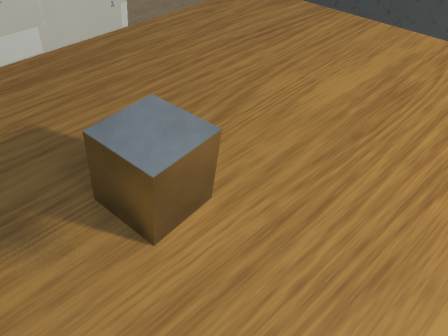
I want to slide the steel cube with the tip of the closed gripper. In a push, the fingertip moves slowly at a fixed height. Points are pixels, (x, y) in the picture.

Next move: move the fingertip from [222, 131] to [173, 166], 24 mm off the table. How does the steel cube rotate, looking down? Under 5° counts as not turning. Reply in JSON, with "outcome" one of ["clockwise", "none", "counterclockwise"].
{"outcome": "clockwise"}
